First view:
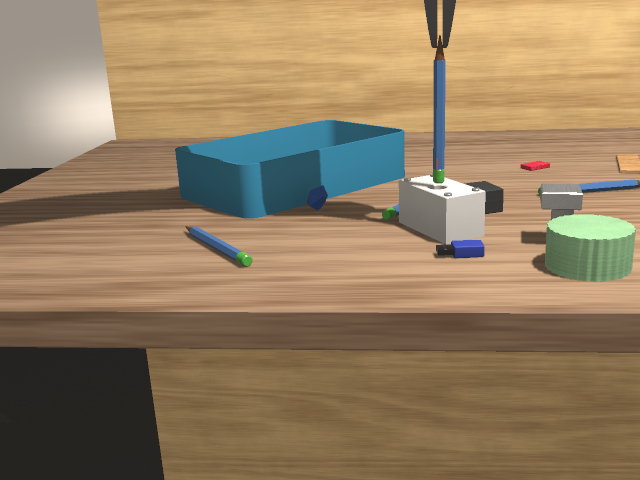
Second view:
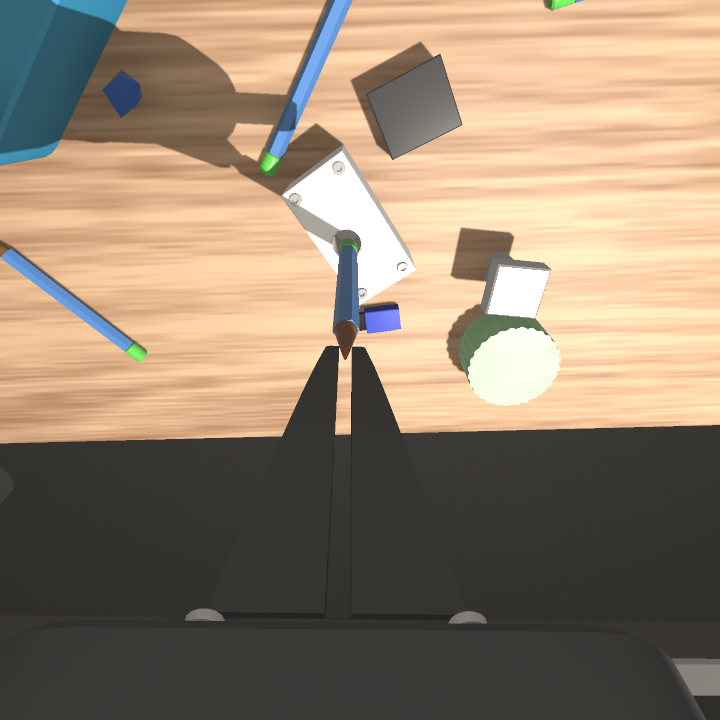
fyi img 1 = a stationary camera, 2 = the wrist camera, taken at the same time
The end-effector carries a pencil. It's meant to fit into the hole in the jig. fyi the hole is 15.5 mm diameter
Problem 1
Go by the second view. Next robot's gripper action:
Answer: It's lined up and straight, so slide it straight in.
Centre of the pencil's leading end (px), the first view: [438, 182]
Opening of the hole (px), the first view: [437, 186]
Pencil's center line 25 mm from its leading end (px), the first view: [438, 152]
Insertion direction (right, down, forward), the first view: [0.04, 0.94, 0.33]
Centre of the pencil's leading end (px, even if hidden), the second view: [348, 246]
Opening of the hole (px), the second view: [346, 244]
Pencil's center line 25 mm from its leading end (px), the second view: [348, 261]
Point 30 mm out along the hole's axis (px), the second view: [345, 262]
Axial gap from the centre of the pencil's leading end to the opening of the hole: 3.7 mm
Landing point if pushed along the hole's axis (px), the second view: [348, 244]
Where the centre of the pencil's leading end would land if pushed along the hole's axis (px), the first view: [438, 186]
